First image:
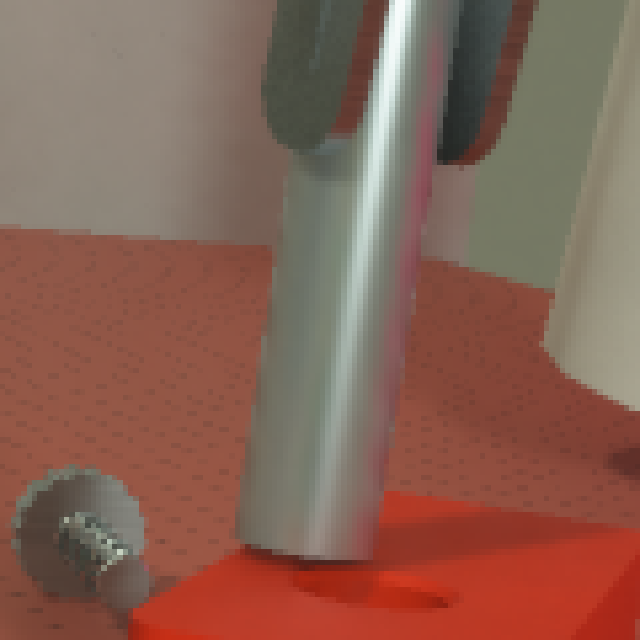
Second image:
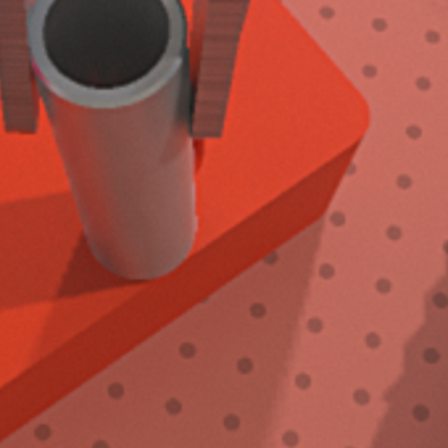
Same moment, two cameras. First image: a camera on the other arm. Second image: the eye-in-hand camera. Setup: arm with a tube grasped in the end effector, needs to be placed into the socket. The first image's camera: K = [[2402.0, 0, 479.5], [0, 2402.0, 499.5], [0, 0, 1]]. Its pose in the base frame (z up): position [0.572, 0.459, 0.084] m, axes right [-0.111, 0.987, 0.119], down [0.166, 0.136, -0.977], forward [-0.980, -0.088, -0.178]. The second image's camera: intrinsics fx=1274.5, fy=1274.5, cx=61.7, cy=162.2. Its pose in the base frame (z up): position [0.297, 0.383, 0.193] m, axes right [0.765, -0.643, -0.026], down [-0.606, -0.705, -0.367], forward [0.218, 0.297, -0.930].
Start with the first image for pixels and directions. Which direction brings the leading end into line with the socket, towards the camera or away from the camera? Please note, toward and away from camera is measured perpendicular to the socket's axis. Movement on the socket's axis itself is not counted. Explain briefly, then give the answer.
The first image: leading end at [302, 546], socket at [376, 588]
The second image: leading end at [140, 226], socket at [142, 144]
Let g be the gap along the axis, d the offset away from the first image's camera, and s the offset to the right in the first image
s ≈ -7.7 mm
In the first image it looks 3.4 mm out along the axis: 0.98 g + 0.22 d = 3.4
In the second image it looks -10.7 mm out along the axis: 0.38 g - 0.75 d + 0.54 s = -10.7
Solving: g = 1.4 mm, d = 9.4 mm
=> towards

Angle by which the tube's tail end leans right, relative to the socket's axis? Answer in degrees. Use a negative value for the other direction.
3

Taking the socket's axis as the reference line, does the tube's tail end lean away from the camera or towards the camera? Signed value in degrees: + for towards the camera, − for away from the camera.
-4

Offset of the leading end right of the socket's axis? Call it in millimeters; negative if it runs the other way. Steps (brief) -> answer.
Leading end at [302, 546], socket at [376, 588]
Gap along the axis ≈ 1.4 mm
Pushed straight in, it lands at [301, 559]
Its miss has a component of 77.4 px left
Scale that way ≈ 10.05 px/mm
Offset = 77.4 / 10.05 = 7.7 mm
=> -7.7
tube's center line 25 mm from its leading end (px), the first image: [340, 302]
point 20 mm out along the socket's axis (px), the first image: [399, 387]
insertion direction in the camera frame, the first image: [-0.12, 0.98, 0.18]
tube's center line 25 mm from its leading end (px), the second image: [129, 161]
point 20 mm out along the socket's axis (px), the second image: [147, 81]
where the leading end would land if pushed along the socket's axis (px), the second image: [140, 229]

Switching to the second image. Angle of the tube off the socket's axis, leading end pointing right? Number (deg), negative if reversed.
5
